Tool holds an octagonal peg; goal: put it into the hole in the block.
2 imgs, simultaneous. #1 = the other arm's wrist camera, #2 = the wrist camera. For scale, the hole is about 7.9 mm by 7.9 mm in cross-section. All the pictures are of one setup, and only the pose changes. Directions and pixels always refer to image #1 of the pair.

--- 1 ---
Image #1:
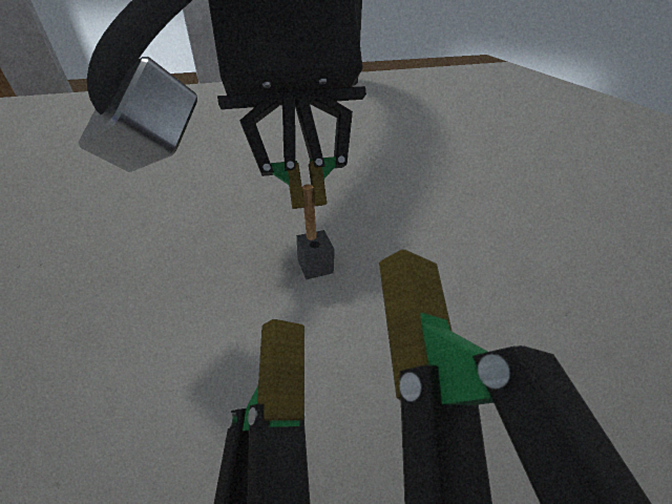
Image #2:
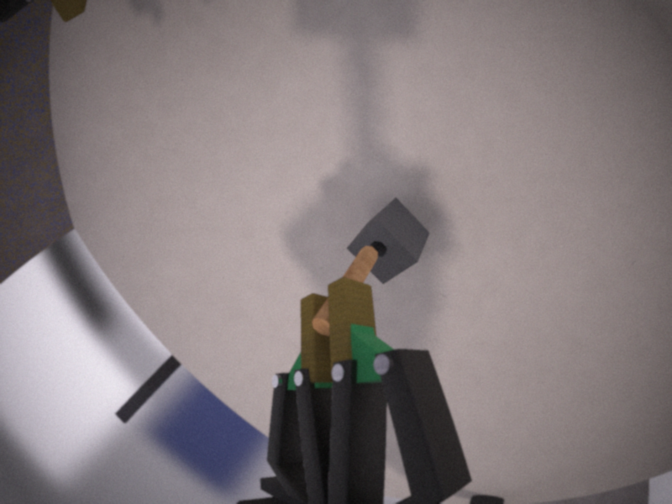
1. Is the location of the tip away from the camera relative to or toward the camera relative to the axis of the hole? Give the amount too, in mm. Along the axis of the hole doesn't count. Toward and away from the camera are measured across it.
toward, 3.7 mm
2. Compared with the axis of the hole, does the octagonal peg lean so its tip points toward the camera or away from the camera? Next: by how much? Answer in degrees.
0 deg
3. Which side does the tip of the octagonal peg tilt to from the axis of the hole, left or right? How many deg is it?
right, 3 deg
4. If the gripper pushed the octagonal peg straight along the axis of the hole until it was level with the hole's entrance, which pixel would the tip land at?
(311, 247)

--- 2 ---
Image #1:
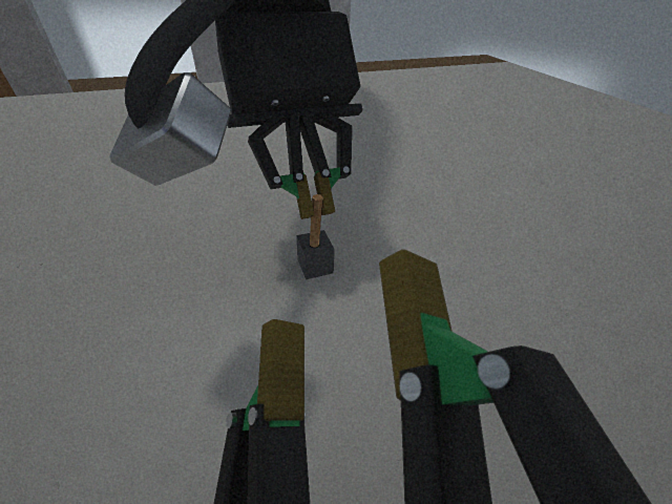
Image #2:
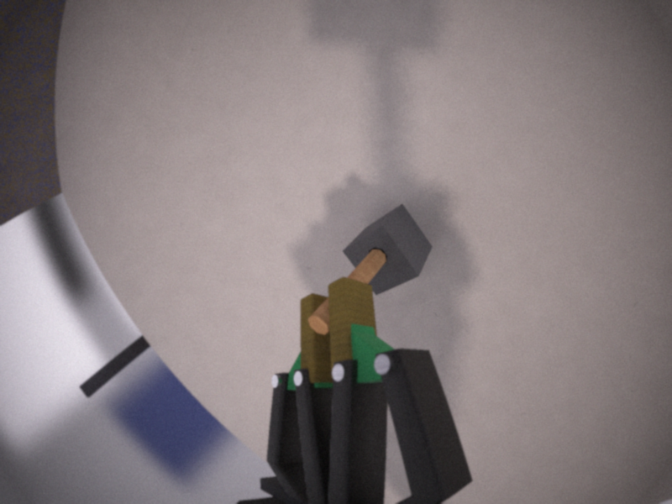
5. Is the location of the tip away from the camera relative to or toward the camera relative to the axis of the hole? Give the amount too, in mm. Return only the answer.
away, 0.1 mm
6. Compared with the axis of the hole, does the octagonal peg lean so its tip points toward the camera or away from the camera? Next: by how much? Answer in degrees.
0 deg
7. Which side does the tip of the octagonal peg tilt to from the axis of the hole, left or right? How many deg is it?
left, 3 deg
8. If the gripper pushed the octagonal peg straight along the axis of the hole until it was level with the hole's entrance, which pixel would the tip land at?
(314, 244)

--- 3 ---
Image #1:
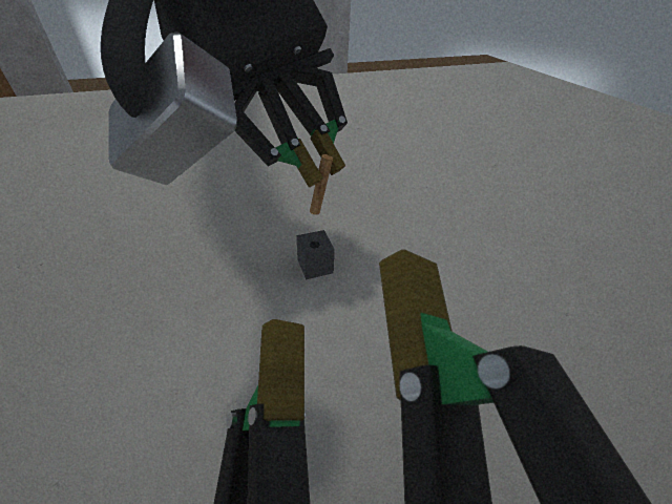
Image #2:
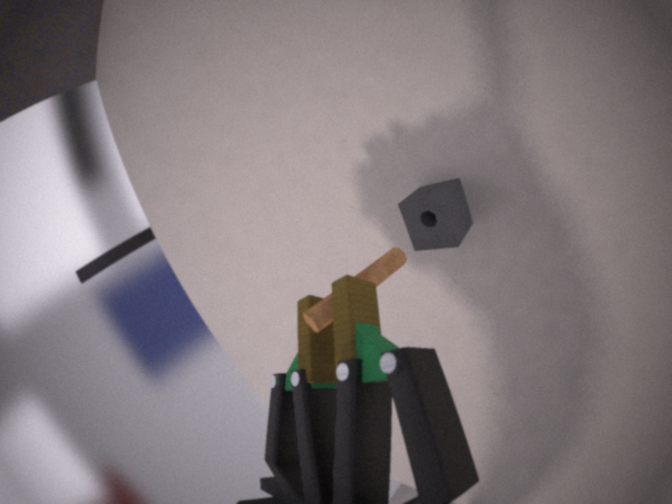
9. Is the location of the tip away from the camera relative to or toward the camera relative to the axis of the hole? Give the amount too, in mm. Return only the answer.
away, 2.7 mm
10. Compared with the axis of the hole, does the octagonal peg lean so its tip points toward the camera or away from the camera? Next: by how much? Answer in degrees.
toward, 4 deg
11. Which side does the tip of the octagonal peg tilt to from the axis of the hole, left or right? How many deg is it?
left, 12 deg
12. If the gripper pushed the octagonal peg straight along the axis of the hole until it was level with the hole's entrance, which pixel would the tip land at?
(314, 242)

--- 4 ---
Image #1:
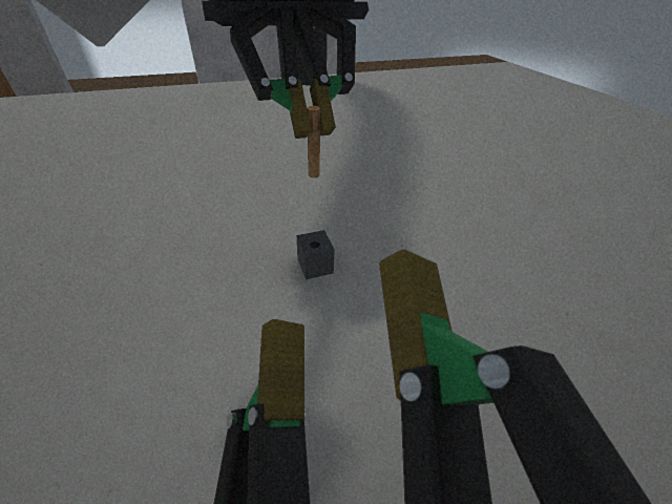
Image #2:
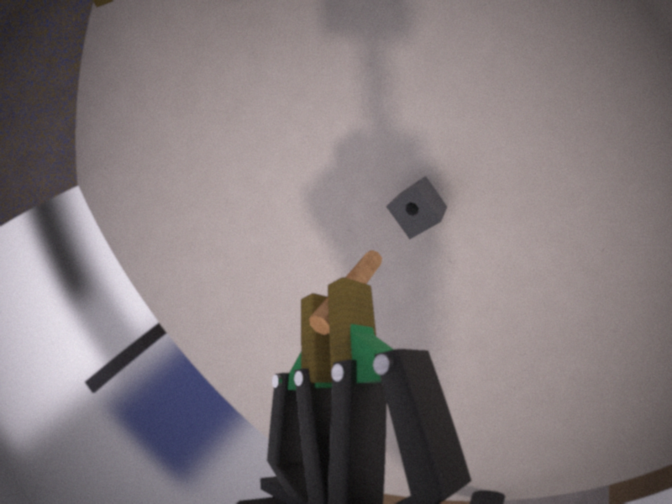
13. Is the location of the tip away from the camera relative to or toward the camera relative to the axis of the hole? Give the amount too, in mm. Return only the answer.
0.0 mm
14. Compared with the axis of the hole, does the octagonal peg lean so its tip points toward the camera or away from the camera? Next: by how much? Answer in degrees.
0 deg
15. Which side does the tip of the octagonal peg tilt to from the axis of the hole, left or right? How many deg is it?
0 deg
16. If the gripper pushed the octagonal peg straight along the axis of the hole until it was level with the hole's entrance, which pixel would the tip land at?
(314, 244)

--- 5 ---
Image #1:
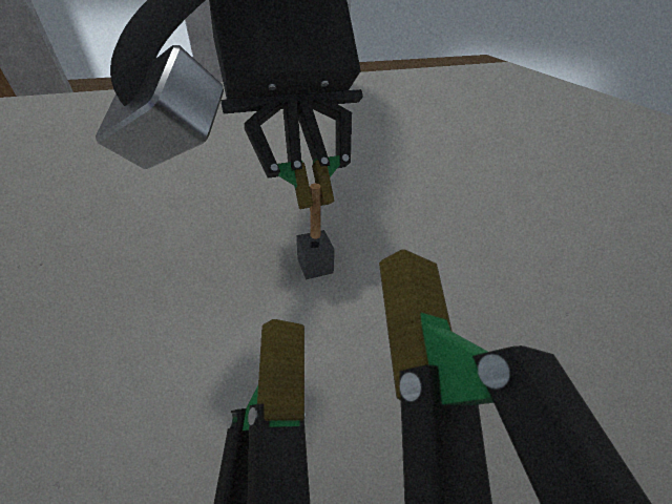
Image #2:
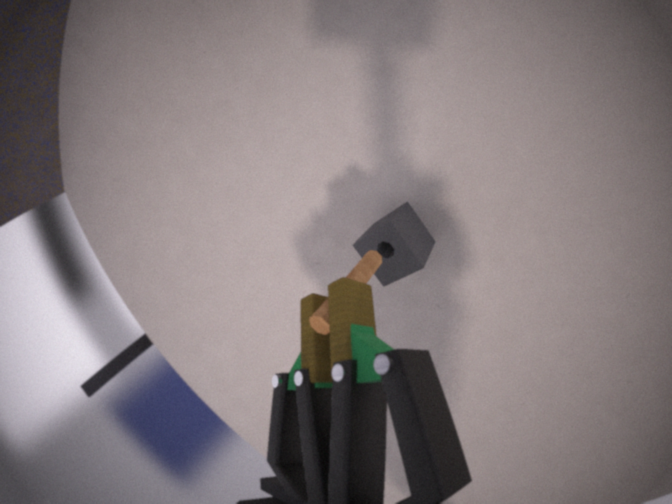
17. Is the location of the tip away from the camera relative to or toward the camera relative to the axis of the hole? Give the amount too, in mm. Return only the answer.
toward, 1.7 mm
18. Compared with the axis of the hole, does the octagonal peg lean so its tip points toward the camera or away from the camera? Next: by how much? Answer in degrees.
0 deg
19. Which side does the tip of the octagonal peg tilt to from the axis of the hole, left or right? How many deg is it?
0 deg
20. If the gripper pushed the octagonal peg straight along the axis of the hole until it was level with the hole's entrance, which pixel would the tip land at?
(315, 246)

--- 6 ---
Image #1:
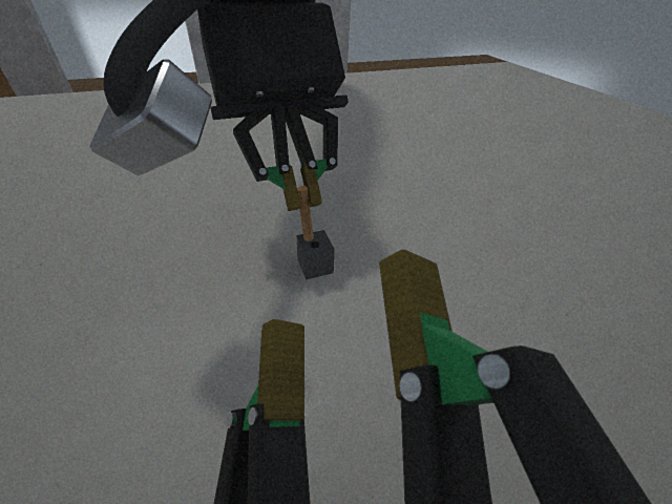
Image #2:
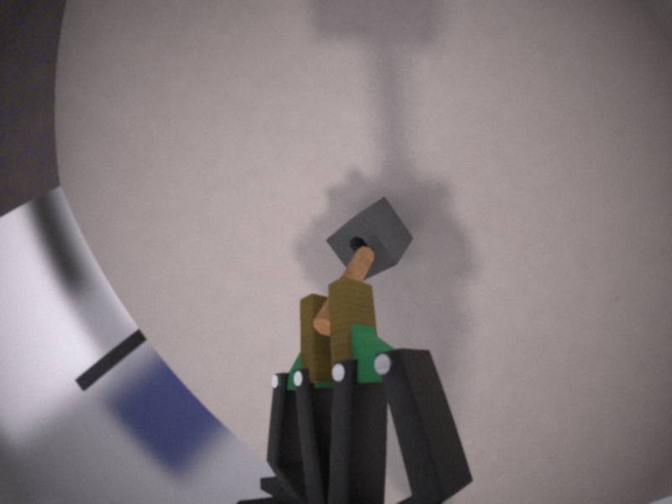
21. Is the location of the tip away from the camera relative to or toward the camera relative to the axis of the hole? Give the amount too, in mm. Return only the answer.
away, 2.9 mm
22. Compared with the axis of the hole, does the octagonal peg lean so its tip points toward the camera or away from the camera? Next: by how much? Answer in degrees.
toward, 4 deg
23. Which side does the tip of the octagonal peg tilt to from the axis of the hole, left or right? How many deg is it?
right, 5 deg
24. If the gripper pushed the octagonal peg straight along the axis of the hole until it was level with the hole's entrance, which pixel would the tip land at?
(308, 242)
